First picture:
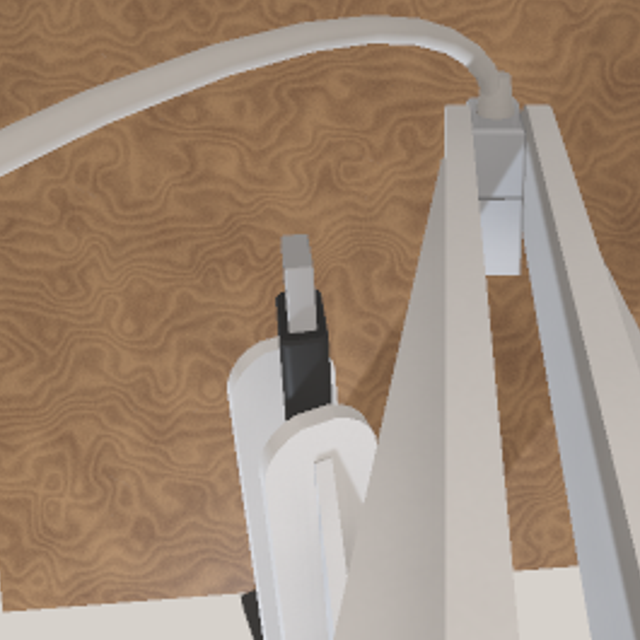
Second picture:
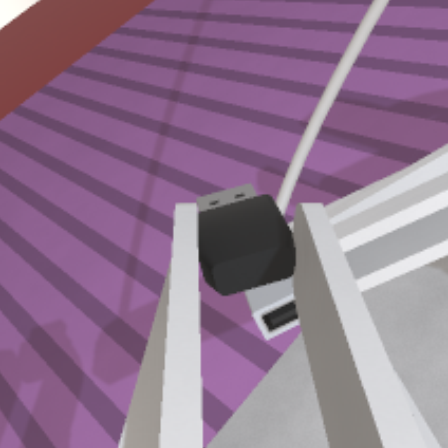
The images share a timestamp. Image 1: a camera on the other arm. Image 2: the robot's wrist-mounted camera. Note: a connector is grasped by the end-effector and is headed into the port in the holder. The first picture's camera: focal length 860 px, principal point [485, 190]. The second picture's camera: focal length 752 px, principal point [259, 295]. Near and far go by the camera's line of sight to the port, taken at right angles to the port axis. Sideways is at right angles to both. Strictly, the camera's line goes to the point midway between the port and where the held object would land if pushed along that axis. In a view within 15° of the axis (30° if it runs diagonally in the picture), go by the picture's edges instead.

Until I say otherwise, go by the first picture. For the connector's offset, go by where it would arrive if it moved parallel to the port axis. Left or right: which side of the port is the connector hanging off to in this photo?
left

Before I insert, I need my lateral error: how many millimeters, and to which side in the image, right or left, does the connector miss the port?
31.7 mm, left
